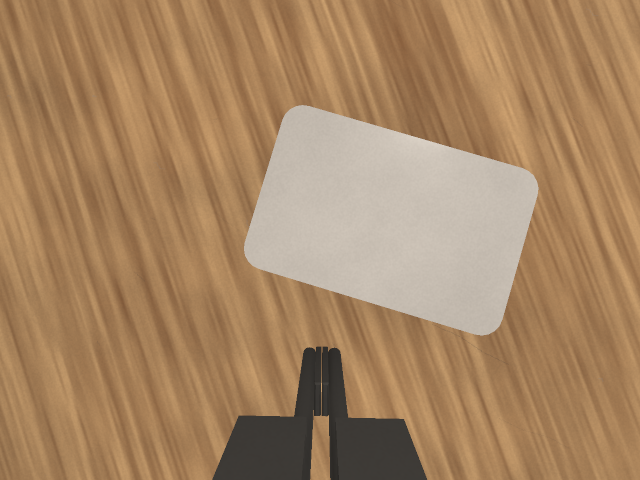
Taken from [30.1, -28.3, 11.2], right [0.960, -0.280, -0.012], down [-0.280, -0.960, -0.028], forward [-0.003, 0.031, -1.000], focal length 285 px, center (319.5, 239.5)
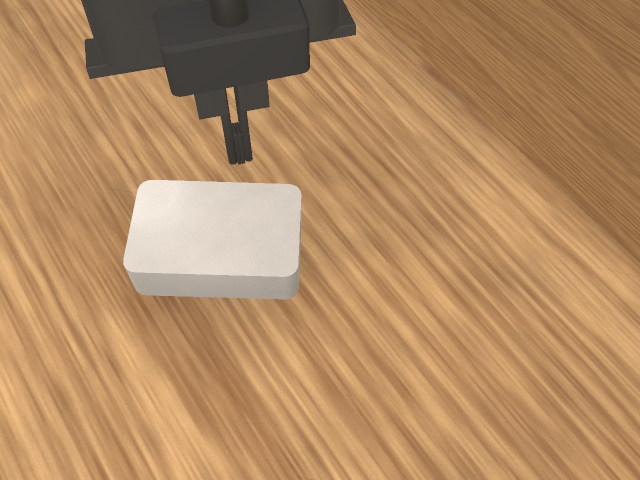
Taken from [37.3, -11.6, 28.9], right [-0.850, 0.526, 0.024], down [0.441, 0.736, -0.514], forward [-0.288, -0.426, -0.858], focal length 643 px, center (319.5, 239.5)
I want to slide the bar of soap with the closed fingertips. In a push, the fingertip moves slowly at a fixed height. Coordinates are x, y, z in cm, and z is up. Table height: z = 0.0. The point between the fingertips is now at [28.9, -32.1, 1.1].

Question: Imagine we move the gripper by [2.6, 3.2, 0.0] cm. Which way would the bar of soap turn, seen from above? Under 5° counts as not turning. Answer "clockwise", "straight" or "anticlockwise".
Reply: straight
